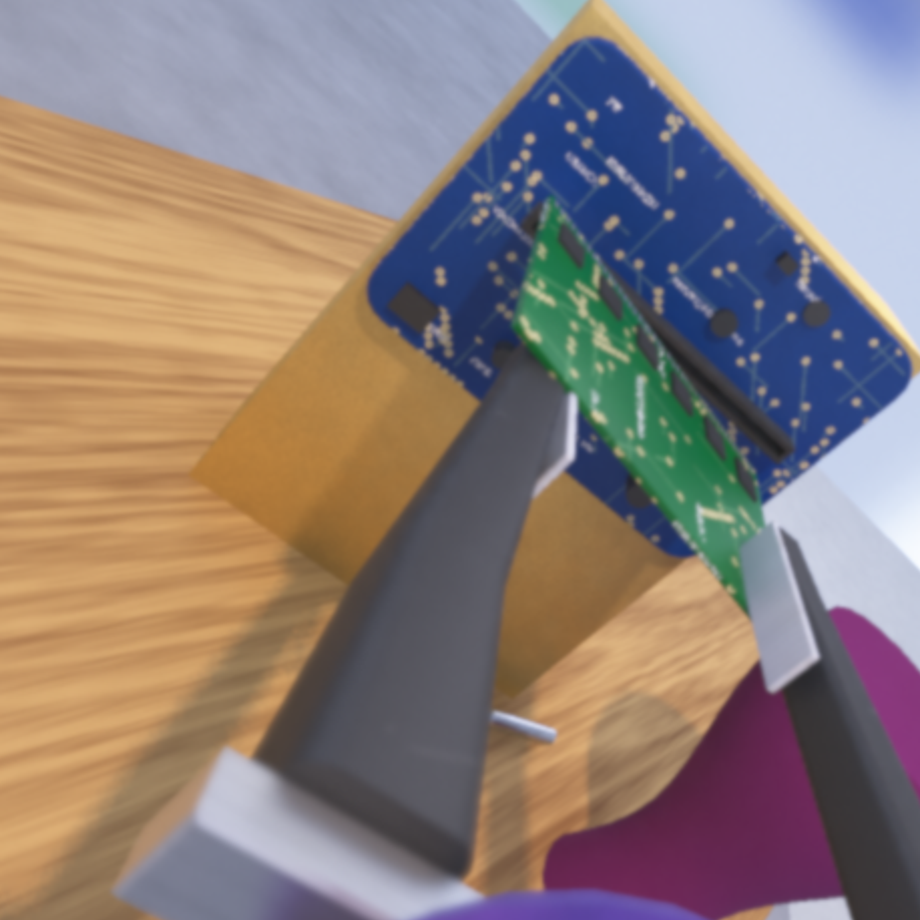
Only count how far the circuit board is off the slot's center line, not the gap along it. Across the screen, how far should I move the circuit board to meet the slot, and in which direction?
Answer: 2 mm to the right
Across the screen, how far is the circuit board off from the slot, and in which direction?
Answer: 2 mm to the left
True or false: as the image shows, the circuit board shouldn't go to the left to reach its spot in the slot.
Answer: True
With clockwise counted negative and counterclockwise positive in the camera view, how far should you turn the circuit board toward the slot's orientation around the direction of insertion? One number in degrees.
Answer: +11°
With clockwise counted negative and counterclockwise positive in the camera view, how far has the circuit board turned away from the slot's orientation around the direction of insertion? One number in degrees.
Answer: -11°
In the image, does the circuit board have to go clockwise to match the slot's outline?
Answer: No.
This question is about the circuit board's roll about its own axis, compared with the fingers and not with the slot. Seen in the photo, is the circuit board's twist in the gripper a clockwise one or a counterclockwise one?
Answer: It's a clockwise twist.
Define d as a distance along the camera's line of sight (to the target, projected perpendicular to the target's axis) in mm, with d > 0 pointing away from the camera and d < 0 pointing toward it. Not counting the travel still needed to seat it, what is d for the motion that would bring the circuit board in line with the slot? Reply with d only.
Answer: 4
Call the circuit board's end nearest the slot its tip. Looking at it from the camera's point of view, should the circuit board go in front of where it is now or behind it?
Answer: behind
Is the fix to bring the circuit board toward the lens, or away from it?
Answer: Away from the lens, 4 mm.
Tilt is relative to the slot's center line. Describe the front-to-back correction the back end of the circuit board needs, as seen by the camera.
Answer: Leaning toward the camera
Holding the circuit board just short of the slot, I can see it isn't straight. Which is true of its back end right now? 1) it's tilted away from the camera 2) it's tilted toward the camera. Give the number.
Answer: 1
